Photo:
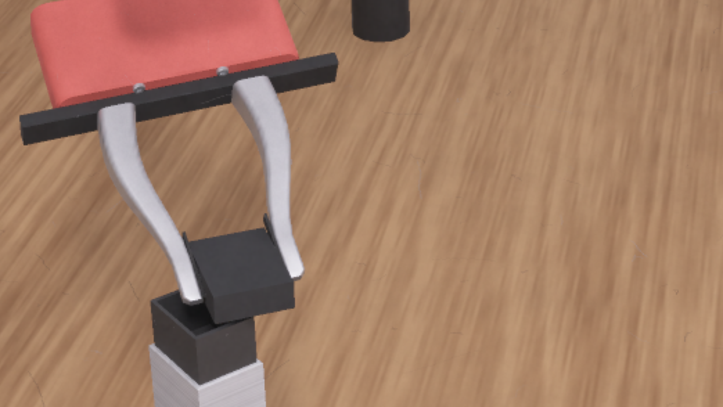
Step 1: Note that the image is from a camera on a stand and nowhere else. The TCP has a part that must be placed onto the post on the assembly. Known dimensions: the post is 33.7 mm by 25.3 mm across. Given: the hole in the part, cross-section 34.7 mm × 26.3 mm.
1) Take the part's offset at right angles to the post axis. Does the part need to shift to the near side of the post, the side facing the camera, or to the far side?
near

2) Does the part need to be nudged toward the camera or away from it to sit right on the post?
Toward it

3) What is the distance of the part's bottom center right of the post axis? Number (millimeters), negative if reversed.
15.2

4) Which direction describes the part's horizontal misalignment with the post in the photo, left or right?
Right

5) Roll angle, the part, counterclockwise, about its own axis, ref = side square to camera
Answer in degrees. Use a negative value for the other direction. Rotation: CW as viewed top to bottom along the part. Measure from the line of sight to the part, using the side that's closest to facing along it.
14

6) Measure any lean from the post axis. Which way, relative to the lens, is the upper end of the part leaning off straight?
Toward the lens

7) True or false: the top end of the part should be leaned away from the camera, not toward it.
True

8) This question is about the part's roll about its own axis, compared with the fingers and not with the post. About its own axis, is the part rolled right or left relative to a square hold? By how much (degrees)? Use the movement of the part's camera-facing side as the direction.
0°

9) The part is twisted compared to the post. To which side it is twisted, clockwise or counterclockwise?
Clockwise

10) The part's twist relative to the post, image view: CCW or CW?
CW
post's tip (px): (201, 308)
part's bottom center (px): (240, 288)
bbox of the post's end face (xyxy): [150, 278, 254, 340]
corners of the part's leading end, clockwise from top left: (188, 268), (265, 253), (295, 308), (215, 324)
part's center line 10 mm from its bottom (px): (239, 266)
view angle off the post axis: 57°
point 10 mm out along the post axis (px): (199, 285)
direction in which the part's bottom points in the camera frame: [0.01, 0.86, 0.52]
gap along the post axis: 3.9 mm
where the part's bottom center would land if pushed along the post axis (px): (241, 296)
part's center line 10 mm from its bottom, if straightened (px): (239, 265)
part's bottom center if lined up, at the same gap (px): (200, 299)
